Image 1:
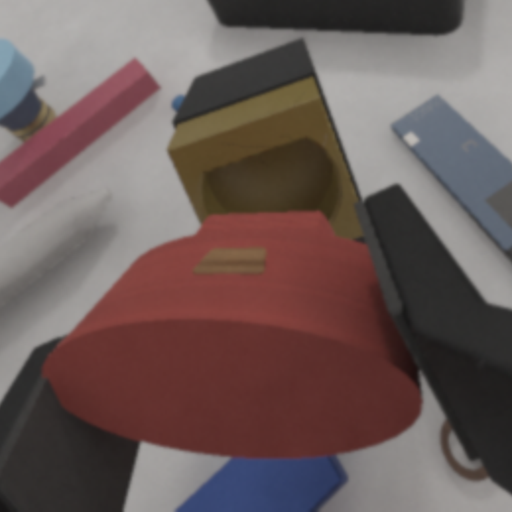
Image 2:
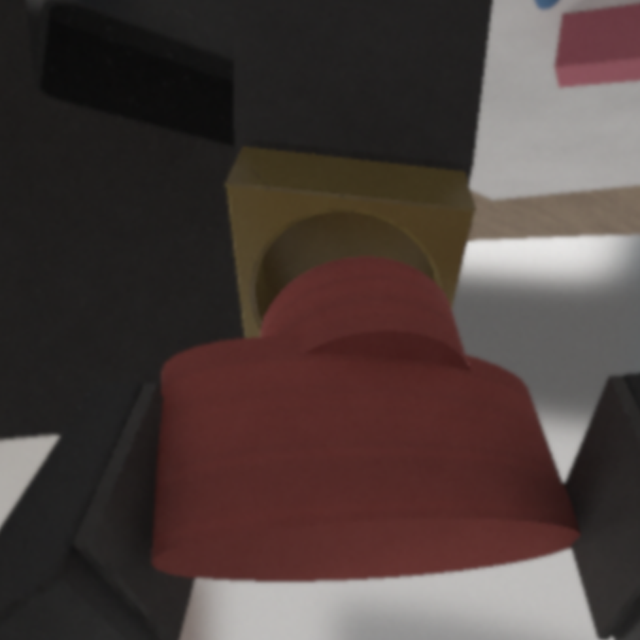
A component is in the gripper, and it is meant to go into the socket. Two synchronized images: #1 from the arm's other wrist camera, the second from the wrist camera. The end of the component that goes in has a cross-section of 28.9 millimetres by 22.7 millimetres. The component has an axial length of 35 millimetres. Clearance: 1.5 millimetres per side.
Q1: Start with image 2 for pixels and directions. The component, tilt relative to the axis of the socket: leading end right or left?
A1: left

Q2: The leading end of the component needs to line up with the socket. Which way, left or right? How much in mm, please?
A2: left, 2 mm

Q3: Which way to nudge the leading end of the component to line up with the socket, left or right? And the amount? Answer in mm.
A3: left, 2 mm

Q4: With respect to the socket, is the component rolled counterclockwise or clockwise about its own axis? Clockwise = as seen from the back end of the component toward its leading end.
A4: clockwise

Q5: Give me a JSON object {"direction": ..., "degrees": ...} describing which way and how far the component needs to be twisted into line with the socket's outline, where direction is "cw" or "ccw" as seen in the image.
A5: {"direction": "ccw", "degrees": 12}

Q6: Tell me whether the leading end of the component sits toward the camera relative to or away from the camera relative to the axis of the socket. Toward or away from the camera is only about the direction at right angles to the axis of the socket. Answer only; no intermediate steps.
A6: toward

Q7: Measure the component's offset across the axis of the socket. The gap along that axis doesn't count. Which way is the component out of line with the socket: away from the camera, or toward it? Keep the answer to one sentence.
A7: It is out of line toward the camera.

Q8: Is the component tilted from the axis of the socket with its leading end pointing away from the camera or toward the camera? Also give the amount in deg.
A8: toward, 11°

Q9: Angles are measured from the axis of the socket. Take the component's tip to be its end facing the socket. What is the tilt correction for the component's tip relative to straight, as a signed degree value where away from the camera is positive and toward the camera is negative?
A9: +11°

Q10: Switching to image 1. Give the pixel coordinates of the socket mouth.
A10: [270, 193]

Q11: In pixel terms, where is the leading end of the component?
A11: [270, 249]

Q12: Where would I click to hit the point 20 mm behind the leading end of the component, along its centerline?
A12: [244, 313]

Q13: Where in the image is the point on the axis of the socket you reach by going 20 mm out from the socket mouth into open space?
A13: [271, 249]

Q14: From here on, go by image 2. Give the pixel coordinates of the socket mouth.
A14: [347, 308]

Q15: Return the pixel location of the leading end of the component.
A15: [357, 333]

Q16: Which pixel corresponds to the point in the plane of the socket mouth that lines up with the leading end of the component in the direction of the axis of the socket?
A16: [358, 286]

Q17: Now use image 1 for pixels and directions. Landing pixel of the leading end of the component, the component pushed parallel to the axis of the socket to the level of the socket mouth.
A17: [269, 211]
